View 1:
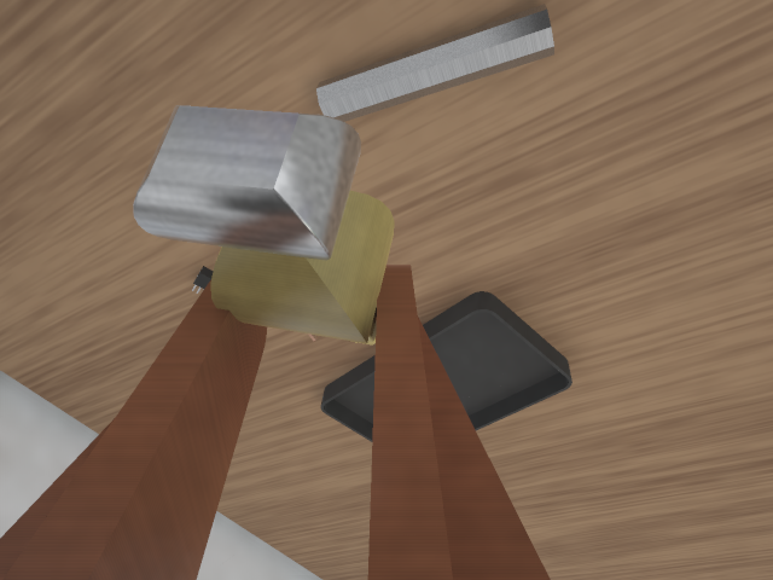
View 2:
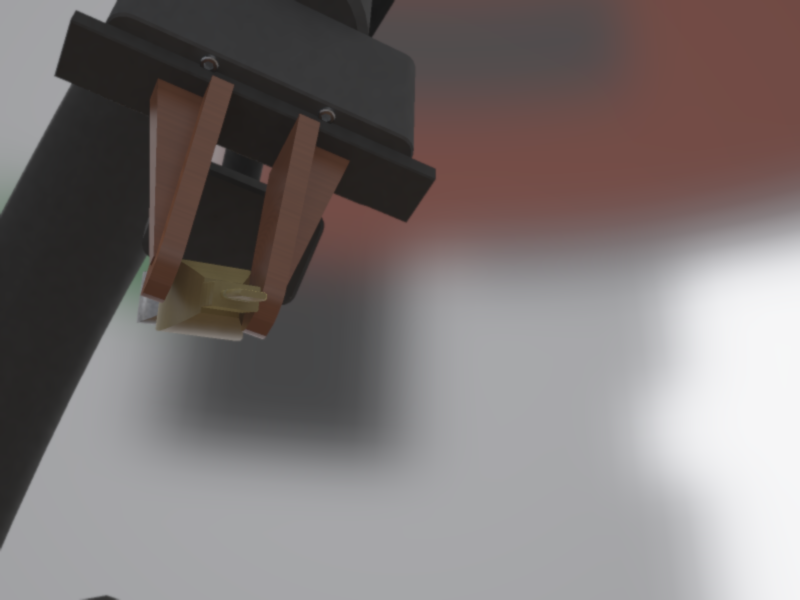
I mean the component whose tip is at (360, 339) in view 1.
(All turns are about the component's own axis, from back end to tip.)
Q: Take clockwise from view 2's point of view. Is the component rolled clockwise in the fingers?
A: No

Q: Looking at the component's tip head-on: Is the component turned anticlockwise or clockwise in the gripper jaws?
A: Anticlockwise

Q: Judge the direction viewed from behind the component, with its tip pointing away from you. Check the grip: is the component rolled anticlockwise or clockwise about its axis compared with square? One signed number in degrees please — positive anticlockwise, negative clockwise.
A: -12.7
